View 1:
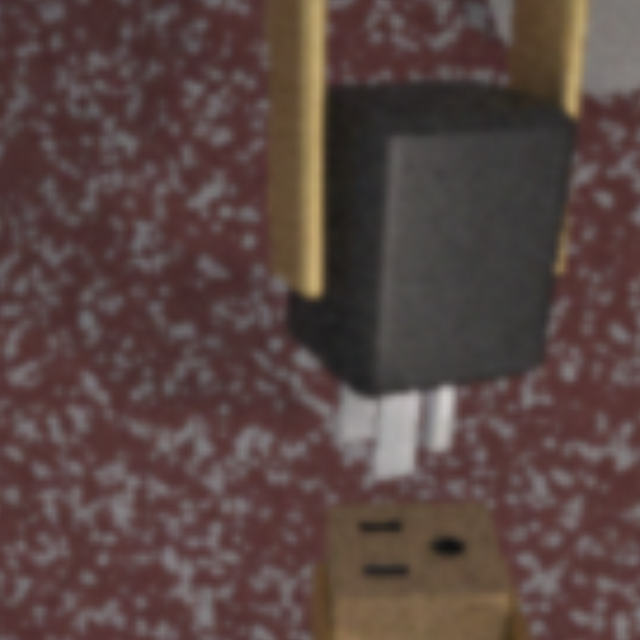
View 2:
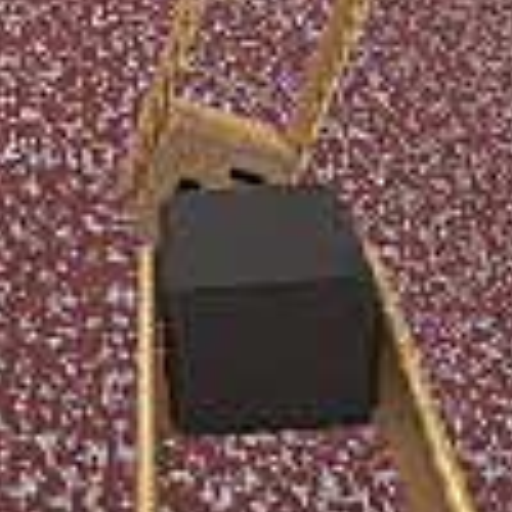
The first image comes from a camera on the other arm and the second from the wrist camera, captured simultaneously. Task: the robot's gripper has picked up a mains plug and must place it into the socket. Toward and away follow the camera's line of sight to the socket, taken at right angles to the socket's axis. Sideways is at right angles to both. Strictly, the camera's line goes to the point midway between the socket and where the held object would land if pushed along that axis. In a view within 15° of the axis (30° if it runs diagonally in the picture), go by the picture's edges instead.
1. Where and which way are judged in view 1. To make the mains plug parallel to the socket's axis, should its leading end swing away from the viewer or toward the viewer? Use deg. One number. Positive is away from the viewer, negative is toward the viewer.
4
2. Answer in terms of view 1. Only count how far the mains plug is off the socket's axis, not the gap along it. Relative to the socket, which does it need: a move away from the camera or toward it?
away
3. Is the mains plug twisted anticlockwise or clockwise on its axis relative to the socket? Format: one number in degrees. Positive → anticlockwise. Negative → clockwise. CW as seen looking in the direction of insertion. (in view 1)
22
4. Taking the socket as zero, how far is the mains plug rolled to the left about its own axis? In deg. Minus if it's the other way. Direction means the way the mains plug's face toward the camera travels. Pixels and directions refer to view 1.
-22
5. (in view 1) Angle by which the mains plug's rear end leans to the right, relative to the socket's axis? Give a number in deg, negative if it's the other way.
3
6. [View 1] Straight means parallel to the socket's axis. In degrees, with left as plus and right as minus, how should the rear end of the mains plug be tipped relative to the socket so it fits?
+3°
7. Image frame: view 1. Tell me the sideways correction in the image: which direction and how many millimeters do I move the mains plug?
Right, 2 mm
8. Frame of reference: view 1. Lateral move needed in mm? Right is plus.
2 mm
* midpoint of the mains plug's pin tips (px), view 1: [402, 452]
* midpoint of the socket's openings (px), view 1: [413, 547]
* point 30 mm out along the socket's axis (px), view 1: [419, 390]
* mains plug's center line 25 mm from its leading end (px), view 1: [415, 301]
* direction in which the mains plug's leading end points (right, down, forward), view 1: [-0.03, 0.88, 0.47]
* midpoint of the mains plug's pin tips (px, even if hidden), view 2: [244, 222]
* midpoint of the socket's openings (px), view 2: [214, 199]
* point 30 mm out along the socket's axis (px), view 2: [234, 249]
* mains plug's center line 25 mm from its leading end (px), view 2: [255, 276]
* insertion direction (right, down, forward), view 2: [-0.07, -0.27, 0.96]
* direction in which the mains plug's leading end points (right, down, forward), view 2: [0.00, -0.31, 0.95]
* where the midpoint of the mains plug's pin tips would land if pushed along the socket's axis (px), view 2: [230, 190]
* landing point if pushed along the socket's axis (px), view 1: [399, 557]
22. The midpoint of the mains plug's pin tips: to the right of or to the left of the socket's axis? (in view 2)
right
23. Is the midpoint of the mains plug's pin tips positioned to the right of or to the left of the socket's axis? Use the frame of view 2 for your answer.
right
